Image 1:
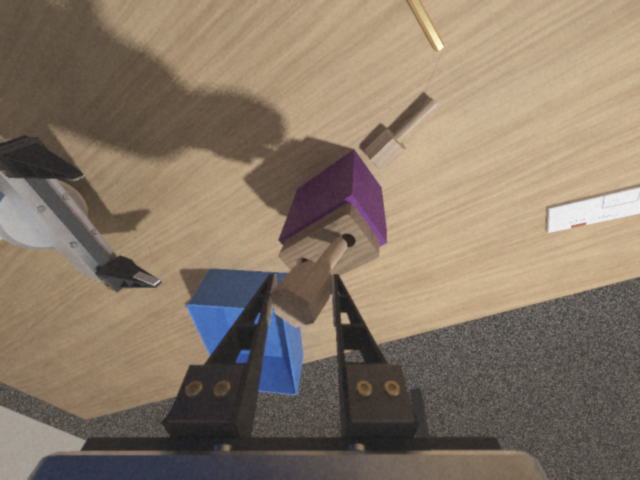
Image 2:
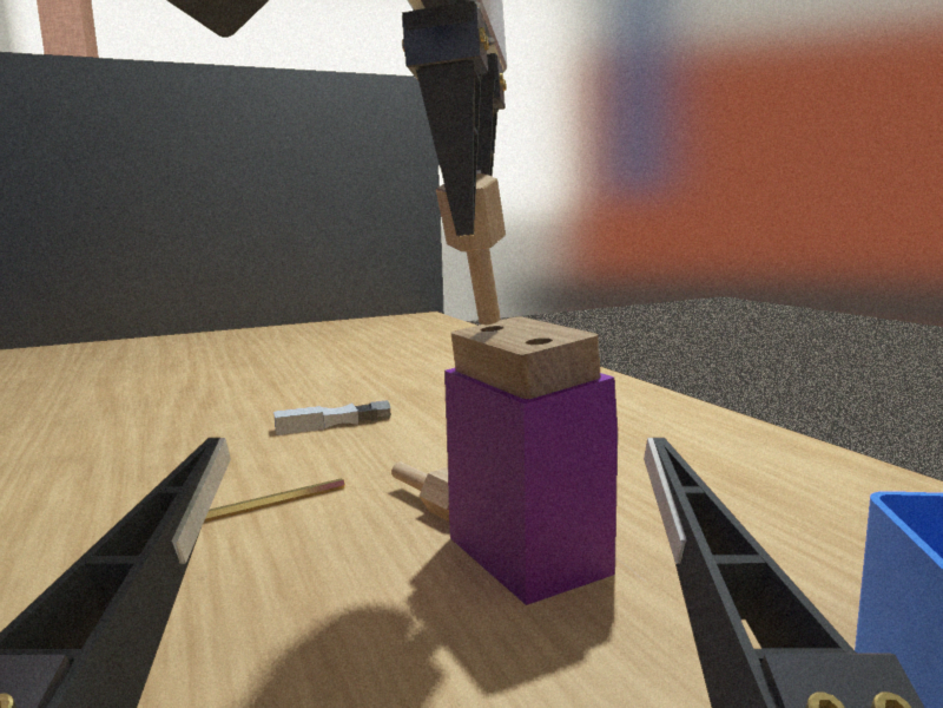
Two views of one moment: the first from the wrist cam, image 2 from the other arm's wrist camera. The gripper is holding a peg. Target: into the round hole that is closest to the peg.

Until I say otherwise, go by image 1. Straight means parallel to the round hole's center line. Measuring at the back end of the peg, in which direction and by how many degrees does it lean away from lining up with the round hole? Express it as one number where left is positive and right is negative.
+15°

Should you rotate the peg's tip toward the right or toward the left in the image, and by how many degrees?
Toward the left, 15°
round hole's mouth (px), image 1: [347, 240]
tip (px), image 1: [339, 244]
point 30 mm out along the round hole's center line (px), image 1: [341, 272]
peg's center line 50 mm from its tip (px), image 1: [298, 298]
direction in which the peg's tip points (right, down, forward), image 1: [0.43, -0.48, 0.76]
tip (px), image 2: [489, 319]
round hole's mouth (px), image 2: [492, 328]
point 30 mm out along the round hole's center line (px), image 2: [484, 256]
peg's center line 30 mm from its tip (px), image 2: [478, 251]
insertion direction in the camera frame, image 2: [0.11, 0.96, 0.25]
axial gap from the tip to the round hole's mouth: 5 mm
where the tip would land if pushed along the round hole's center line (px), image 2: [490, 330]
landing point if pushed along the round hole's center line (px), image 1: [340, 240]

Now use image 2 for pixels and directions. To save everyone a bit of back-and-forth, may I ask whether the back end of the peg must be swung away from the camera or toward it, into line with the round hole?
Away

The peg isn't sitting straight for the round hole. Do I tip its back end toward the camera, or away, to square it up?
Away
